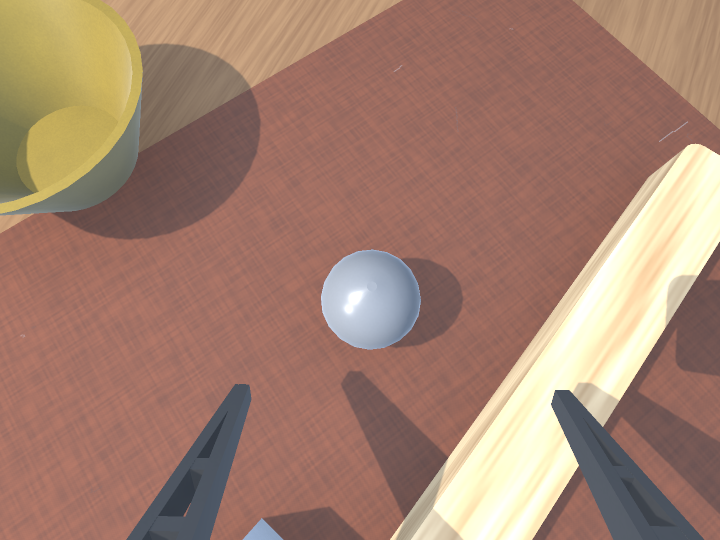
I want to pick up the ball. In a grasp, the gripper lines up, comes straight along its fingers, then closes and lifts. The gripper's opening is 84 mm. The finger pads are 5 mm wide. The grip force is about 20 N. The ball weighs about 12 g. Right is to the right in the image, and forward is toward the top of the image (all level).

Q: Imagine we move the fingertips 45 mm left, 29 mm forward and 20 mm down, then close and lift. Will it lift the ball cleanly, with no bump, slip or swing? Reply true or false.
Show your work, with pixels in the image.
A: Open fingertips: (137, 306) and (384, 310)
Their height above the table: 18 mm
Way in: a finger hits the ball at (385, 331).
Answer: false
